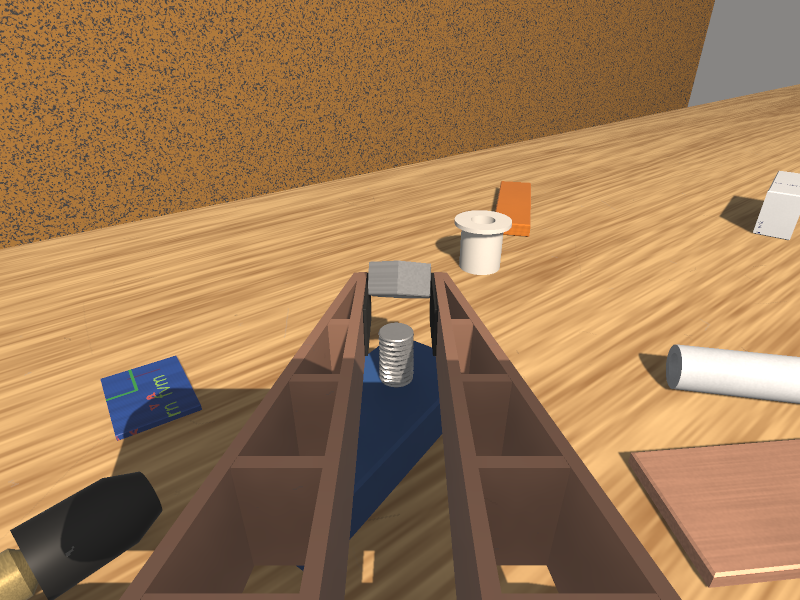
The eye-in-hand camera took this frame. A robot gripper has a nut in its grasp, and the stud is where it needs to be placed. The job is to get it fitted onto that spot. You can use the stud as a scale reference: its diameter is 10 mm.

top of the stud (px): [396, 331]
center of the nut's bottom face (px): [399, 296]
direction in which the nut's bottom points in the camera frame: [-0.04, 1.00, -0.04]
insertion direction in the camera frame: [0.00, 0.87, 0.49]
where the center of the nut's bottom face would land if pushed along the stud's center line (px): [399, 330]
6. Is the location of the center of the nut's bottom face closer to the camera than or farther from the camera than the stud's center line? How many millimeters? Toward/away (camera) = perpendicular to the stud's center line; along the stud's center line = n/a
0.5 mm farther
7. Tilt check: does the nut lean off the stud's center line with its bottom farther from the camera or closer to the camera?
closer
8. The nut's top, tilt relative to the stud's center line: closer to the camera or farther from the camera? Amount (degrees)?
32 degrees farther
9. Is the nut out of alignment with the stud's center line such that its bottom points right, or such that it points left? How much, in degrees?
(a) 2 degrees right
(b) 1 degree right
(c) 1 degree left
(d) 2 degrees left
d
